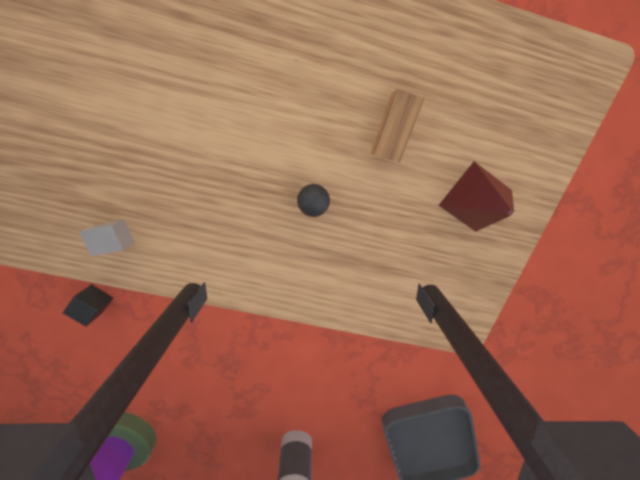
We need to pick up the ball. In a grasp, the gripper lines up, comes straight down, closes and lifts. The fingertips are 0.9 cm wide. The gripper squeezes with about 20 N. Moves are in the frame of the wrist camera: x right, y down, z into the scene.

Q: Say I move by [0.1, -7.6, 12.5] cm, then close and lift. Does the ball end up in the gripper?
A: No.

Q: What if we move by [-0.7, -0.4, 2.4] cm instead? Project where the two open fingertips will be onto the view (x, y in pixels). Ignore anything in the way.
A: [210, 275] and [390, 277]

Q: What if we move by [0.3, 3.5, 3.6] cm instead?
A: [234, 337] and [401, 338]

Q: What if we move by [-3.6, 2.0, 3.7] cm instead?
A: [171, 313] and [337, 314]

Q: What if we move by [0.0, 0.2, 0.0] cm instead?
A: [206, 293] and [416, 294]

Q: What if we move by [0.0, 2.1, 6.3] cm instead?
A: [242, 304] and [386, 305]

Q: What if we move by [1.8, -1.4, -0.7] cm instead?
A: [241, 262] and [462, 264]

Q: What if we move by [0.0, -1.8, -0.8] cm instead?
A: [199, 252] and [422, 254]

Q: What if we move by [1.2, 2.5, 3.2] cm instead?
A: [248, 323] and [419, 323]
